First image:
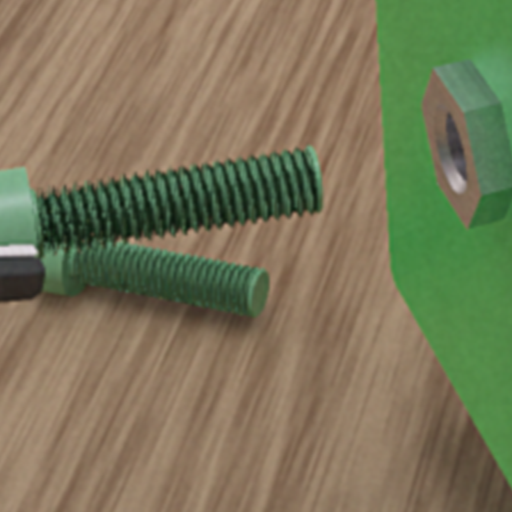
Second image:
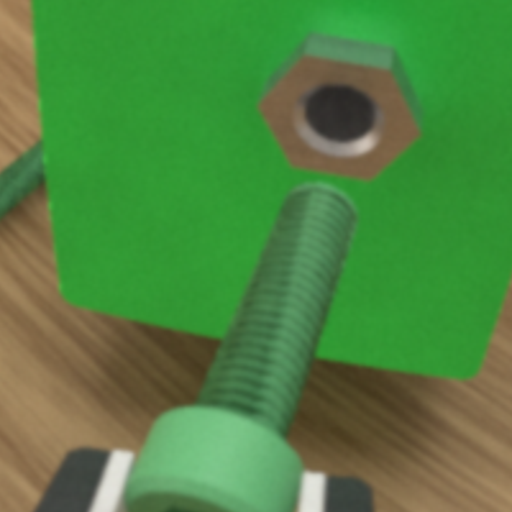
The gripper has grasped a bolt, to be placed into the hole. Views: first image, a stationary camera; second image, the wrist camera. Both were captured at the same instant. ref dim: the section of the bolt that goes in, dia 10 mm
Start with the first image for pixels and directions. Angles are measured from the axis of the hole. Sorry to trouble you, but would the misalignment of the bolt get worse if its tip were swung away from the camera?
No
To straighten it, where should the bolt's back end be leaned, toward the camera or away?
It should be leaned toward the camera.
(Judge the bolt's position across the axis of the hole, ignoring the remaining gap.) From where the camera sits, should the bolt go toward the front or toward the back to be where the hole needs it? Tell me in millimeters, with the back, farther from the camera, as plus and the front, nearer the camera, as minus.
+0.9 mm
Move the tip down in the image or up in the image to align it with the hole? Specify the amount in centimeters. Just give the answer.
down, 0.05 cm
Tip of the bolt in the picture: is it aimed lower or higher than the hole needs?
lower
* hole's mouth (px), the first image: (450, 148)
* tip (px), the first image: (316, 179)
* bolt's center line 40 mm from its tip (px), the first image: (23, 225)
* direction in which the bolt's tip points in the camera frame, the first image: [0.95, -0.13, 0.29]
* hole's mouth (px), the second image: (338, 120)
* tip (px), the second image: (321, 211)
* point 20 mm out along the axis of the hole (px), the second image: (317, 216)
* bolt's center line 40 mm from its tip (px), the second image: (223, 467)
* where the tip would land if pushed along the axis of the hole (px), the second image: (342, 115)
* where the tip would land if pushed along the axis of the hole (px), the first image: (450, 145)
